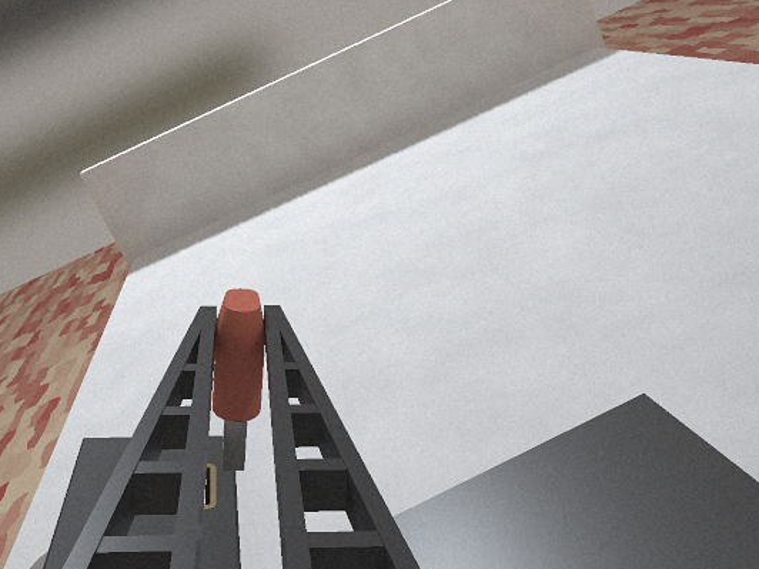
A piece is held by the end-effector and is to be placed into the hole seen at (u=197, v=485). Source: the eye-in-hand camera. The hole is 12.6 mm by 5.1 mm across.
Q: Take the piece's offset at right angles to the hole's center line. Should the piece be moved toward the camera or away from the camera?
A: toward the camera
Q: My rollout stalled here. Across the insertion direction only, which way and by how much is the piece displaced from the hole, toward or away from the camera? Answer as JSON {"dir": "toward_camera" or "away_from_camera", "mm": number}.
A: {"dir": "away_from_camera", "mm": 3}
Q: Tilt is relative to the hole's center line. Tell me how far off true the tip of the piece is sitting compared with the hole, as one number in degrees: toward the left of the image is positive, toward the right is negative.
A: 2°
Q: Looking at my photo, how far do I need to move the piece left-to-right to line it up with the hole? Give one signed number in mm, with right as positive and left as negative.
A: -7 mm
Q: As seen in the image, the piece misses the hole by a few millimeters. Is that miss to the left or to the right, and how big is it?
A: To the right, 7 mm
